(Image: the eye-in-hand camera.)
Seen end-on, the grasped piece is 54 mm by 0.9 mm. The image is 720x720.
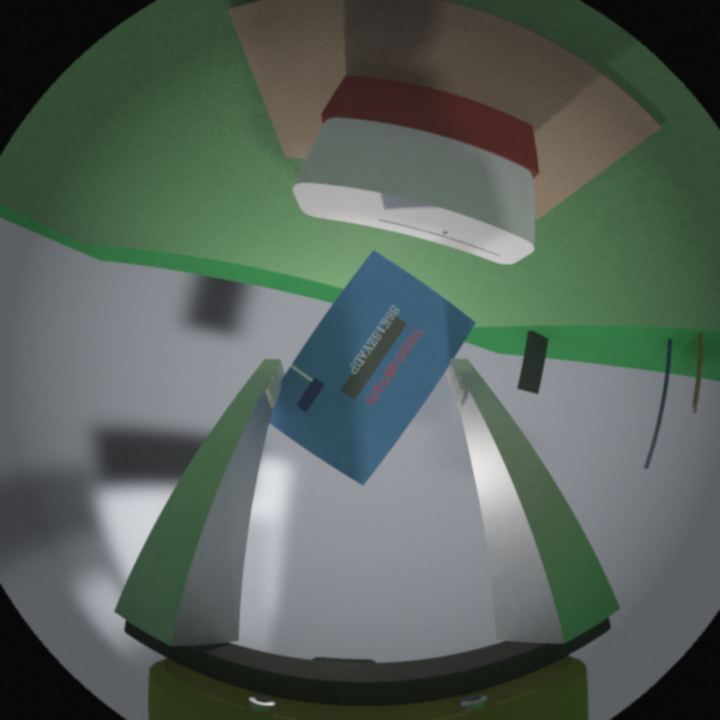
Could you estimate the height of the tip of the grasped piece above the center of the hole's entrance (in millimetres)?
21.3
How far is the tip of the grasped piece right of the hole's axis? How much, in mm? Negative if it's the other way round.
-3.2
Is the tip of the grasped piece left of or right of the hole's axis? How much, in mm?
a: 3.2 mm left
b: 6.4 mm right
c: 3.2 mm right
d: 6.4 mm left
a
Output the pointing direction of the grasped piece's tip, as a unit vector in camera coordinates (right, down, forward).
[0.57, -0.82, -0.01]
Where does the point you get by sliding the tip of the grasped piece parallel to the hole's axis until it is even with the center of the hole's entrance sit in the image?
(434, 241)
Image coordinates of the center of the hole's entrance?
(442, 236)
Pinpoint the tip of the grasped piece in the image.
(426, 285)
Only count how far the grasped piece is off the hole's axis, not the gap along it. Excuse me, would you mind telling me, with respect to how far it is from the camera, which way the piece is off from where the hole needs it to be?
Too far from the camera
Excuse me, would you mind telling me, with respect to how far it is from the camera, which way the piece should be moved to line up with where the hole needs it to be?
Nearer the camera
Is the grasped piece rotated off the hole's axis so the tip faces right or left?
right
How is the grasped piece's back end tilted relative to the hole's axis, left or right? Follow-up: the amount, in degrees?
21 degrees left
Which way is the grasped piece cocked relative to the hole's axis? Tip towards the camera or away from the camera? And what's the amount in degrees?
5 degrees away
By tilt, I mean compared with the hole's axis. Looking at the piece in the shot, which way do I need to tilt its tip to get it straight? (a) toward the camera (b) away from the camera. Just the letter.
a
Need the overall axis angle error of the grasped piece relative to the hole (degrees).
22
